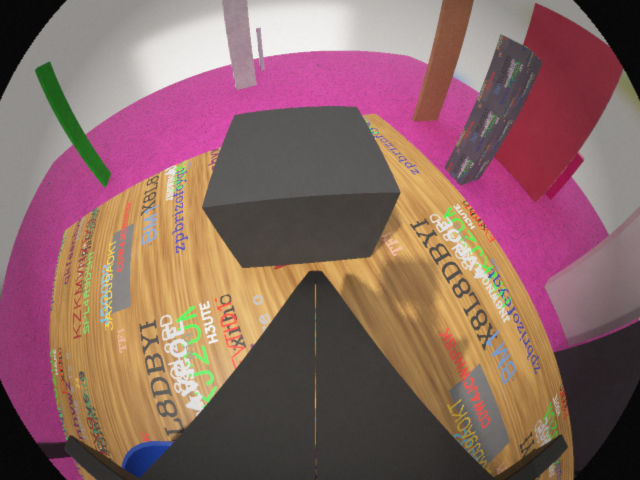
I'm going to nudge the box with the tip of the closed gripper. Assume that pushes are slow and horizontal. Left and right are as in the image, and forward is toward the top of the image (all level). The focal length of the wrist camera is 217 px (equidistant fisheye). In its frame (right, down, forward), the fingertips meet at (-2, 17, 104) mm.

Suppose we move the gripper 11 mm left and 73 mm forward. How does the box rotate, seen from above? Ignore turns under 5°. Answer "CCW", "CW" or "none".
none

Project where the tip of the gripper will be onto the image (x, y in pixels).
(300, 172)

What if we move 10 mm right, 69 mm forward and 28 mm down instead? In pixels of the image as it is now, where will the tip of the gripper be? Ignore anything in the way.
(329, 203)

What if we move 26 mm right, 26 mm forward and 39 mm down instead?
(352, 260)
